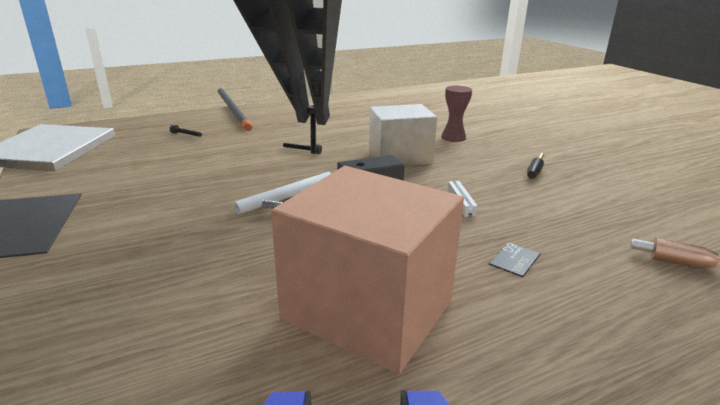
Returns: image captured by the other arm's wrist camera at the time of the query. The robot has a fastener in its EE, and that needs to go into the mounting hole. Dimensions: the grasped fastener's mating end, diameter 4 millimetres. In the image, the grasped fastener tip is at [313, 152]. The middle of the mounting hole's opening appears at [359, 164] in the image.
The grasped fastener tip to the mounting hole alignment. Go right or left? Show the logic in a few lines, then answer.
Leading end at [313, 152], mounting hole at [359, 164]
Gap along the axis ≈ 1.3 mm
Pushed straight in, it lands at [313, 154]
Its miss has a component of 46.2 px left
Scale that way ≈ 1.53 px/mm
Offset = 46.2 / 1.53 = 30.2 mm
=> Right

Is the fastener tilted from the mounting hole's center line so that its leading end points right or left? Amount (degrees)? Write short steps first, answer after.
Leading end at [313, 152]
30 mm back along its center line: [313, 108]
If it were straight, that would be at [312, 108]
The difference has a component of 0.9 px right
At about 1.58 px/mm, that's 0.9 / 1.58 = 0.6 mm
Its rear end leans asin(0.6 / 30) = 1° that way, so its leading end points left
=> 1° left

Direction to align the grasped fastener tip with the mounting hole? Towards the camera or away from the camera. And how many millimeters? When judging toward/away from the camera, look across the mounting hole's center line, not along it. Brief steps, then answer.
Leading end at [313, 152], mounting hole at [359, 164]
Gap along the axis ≈ 1.3 mm
Pushed straight in, it lands at [313, 154]
Its miss has a component of 9.7 px away from the camera
Scale that way ≈ 0.59 px/mm
Offset = 9.7 / 0.59 = 16.4 mm
=> 16.4 mm towards
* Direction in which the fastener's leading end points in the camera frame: [-0.03, 0.90, 0.44]
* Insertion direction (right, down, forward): [-0.01, 0.89, 0.46]
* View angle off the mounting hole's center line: 67°
